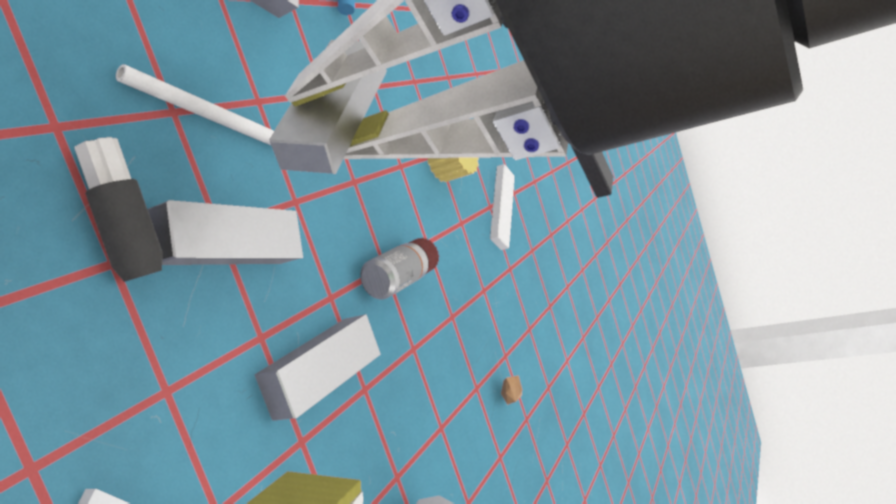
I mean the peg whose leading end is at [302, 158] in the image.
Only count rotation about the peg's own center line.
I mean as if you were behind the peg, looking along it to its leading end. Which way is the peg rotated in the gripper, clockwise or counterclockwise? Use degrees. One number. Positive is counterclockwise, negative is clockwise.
23.4
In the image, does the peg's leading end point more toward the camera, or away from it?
toward
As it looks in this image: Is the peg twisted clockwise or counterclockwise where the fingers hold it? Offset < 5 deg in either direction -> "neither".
clockwise
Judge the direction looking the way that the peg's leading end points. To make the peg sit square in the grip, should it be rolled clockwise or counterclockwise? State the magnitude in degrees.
clockwise, 23.4 deg
